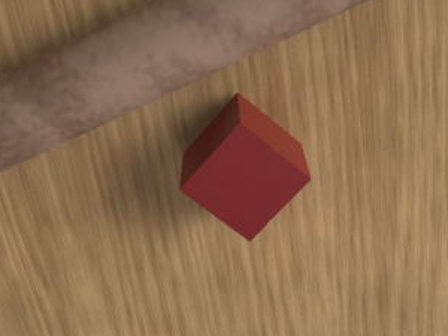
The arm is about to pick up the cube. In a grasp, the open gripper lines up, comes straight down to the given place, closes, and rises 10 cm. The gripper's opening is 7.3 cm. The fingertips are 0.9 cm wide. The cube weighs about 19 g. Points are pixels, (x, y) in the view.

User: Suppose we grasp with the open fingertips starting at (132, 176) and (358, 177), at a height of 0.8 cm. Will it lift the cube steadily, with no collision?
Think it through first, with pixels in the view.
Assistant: Way in: clear.
The fingers overlap it by 2.0 cm from their tips.
Width at the pads: 3.7 cm
Once gripped, the pads press on it about 10° from head-on.
Weight: about 19 g
Center of mass: (243, 165), 0.7 cm horizontally from the middle of where it's gripped
The pads can hold that.
Answer: Yes.
